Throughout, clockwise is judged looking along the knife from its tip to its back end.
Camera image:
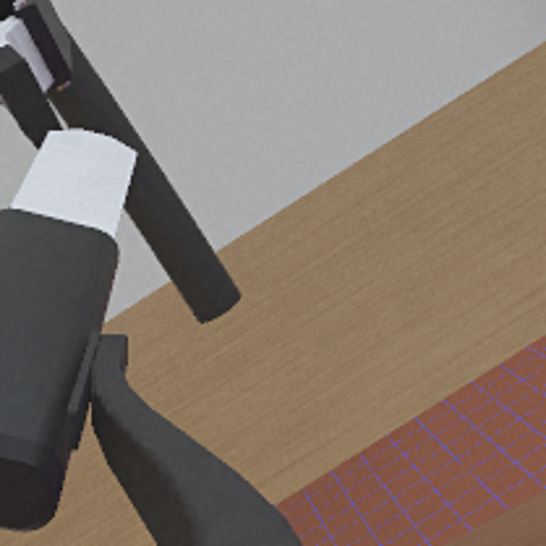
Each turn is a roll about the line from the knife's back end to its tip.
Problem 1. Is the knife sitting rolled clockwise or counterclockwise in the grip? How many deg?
14° counterclockwise

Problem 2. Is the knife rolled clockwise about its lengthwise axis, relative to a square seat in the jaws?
No
